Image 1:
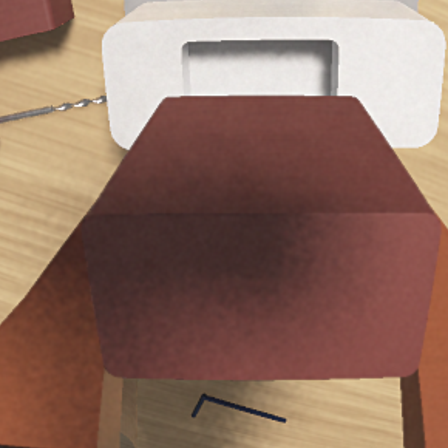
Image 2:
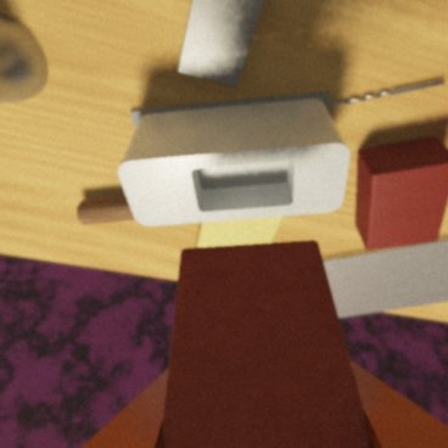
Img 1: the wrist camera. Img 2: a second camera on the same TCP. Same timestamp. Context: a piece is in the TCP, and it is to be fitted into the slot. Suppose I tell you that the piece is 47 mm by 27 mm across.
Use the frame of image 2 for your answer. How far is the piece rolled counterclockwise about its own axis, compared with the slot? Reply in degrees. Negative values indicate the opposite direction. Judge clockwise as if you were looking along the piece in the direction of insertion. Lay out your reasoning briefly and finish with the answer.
Across its leading end, its midline runs from [186, 269] to [315, 261]
Matched to the slot, that would run from [186, 270] to [315, 261]
So it's rolled about 1° clockwise
So: -1
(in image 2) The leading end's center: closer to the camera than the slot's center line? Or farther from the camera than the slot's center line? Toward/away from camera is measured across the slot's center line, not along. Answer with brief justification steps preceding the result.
Image 2: leading end at [250, 265], slot at [243, 187]
Image 1: leading end at [260, 150], slot at [260, 84]
Let g be the gap along the axis, d the offset away from image 2's camera, and s the offset to the right in image 2
s ≈ 0.0 mm
In image 2 it looks 28.4 mm out along the axis: 0.65 g + 0.76 d = 28.4
In image 1 it looks 15.8 mm out along the axis: 0.27 g - 0.96 d + 0.01 s = 15.8
Solving: g = 47.4 mm, d = -3.1 mm
So: Closer
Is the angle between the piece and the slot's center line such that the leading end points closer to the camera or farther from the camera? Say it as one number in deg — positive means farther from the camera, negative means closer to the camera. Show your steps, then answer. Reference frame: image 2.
If it were straight, the piece would be seen about 54° from end-on
It's seen about 58° from end-on
Its back end leans 58 - 54 = 4° farther from the camera, so its leading end points closer to the camera
So: -4
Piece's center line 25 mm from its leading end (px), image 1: [260, 189]
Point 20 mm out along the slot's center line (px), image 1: [260, 103]
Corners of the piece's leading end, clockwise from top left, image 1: [159, 96], [361, 96], [355, 202], [166, 202]
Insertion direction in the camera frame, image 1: [0.00, -0.50, 0.87]
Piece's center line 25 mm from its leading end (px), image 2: [255, 337]
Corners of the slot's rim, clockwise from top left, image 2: [189, 169], [294, 160], [293, 205], [199, 212]
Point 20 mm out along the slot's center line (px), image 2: [246, 217]
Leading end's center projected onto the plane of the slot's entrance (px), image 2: [243, 183]
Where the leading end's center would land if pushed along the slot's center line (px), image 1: [260, 93]
